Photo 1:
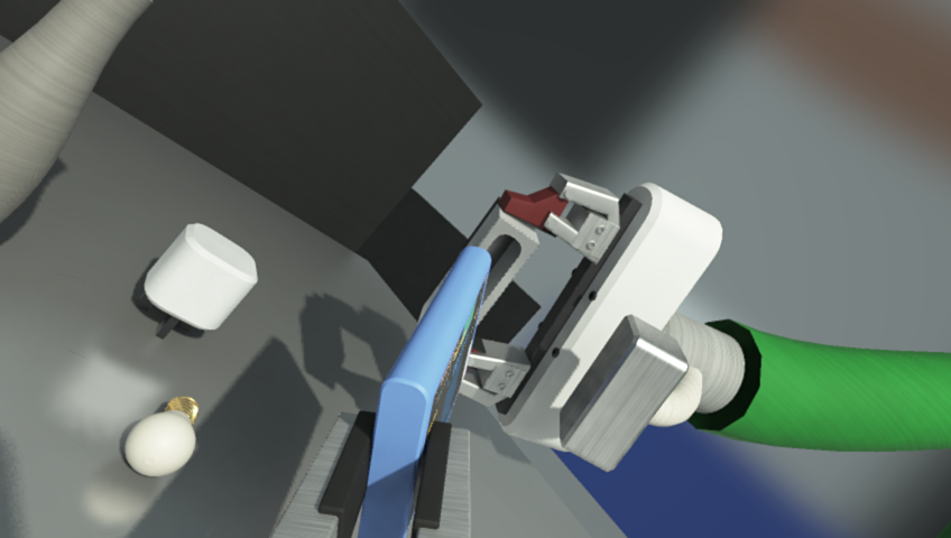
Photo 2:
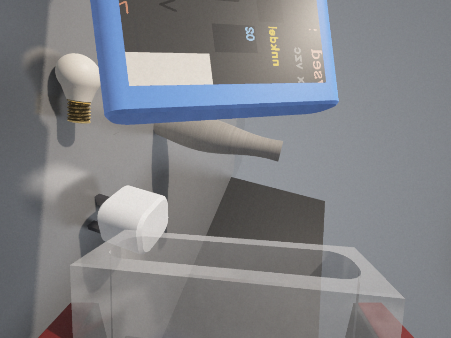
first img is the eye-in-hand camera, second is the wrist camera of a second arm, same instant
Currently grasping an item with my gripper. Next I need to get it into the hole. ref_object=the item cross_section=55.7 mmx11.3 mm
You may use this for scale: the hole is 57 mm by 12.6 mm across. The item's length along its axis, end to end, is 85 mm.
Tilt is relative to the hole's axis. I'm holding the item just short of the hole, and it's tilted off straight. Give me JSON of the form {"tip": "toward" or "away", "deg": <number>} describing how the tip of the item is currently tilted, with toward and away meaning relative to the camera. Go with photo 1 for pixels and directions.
{"tip": "toward", "deg": 6}
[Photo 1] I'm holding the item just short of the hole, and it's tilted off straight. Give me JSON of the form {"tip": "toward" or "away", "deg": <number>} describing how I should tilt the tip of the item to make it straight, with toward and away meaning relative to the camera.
{"tip": "away", "deg": 6}
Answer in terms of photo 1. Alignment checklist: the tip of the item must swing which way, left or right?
left
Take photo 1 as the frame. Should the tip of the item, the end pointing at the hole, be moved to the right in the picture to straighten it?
No
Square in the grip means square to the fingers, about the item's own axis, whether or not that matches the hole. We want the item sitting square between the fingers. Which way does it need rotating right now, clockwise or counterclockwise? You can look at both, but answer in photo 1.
It needs rotating counterclockwise, by 3°.
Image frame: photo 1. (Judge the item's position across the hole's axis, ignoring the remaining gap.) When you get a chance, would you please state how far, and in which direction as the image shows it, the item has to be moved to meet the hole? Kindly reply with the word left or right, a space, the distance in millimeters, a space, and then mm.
right 3.4 mm
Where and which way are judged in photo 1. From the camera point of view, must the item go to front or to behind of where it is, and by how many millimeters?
To behind, 1.7 mm
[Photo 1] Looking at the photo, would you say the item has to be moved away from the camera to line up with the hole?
Yes
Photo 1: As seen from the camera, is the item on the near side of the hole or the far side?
near
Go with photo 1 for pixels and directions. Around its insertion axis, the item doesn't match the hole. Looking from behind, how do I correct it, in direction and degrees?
Clockwise by 23°
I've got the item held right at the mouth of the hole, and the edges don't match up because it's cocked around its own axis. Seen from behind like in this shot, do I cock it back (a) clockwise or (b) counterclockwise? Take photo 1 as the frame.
a
